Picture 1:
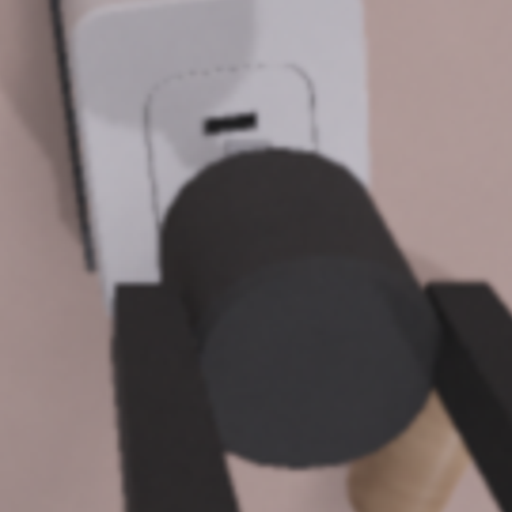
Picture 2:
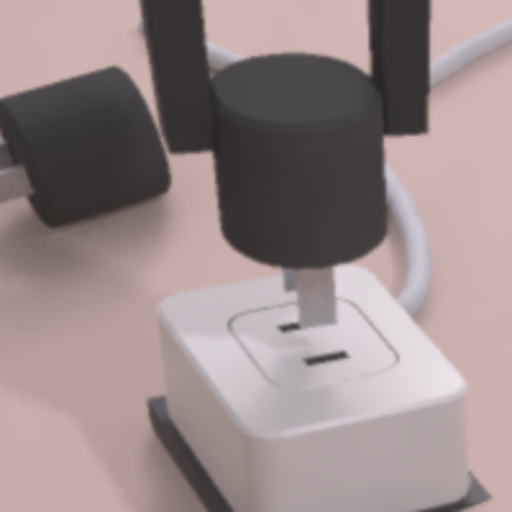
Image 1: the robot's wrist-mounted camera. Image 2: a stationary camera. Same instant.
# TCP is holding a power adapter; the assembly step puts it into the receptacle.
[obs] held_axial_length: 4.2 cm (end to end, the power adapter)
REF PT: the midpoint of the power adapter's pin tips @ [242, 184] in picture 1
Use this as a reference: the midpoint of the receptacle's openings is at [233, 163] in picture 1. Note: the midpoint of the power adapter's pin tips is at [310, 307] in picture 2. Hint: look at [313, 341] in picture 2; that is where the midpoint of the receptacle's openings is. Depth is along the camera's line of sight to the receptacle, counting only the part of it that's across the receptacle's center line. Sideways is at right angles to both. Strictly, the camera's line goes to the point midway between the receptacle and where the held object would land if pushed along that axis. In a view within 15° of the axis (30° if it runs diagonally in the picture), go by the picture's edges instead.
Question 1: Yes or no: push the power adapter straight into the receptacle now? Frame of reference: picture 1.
No. Twist the power adapter 9° anticlockwise, as seen from its rear end. Then guide it straight in.
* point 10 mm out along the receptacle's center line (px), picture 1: [247, 196]
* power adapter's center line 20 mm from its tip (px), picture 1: [272, 263]
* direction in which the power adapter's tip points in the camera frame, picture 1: [-0.01, -0.41, 0.91]
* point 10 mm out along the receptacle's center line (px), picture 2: [309, 292]
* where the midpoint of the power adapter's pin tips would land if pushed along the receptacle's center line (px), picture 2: [312, 341]
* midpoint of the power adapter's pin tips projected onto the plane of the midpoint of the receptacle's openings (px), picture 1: [233, 162]
